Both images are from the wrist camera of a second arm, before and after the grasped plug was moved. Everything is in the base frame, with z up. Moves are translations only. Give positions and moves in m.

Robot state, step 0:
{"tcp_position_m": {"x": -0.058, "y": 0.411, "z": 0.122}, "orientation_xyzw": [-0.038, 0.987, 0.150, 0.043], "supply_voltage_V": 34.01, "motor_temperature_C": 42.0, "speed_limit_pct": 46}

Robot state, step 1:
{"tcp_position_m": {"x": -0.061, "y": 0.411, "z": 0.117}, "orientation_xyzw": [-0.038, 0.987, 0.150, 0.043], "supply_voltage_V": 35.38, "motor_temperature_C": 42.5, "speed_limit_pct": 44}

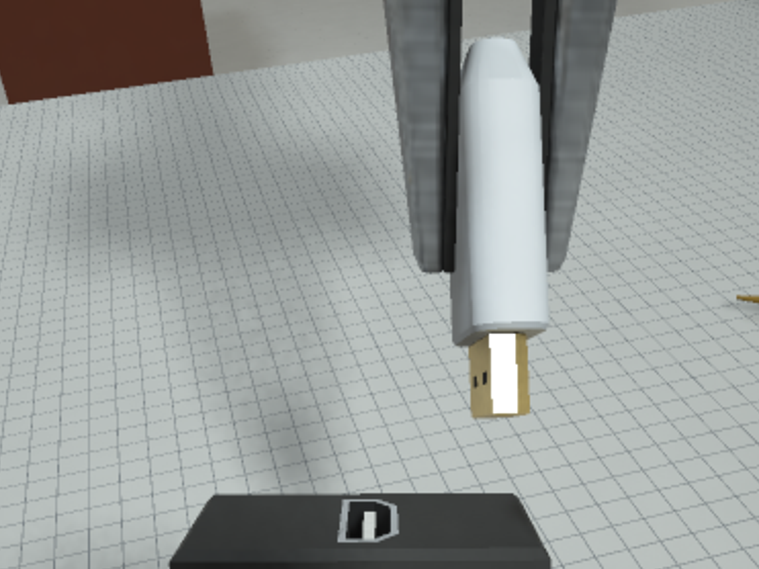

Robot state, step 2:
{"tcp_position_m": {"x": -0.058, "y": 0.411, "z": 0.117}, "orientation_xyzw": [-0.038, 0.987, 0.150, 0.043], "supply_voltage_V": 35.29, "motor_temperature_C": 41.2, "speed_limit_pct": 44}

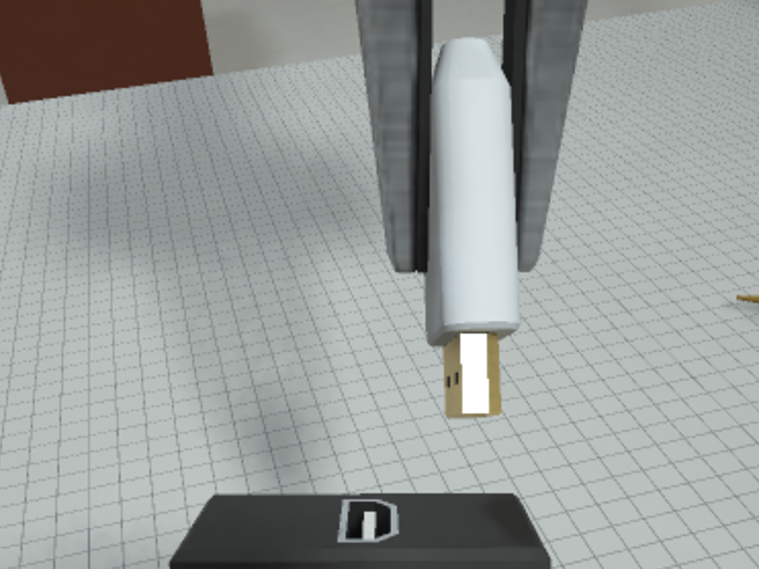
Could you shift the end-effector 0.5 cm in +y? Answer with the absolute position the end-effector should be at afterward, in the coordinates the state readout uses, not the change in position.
{"x": -0.058, "y": 0.416, "z": 0.117}

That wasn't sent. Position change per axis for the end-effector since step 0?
{"x": 0.000, "y": 0.000, "z": -0.005}
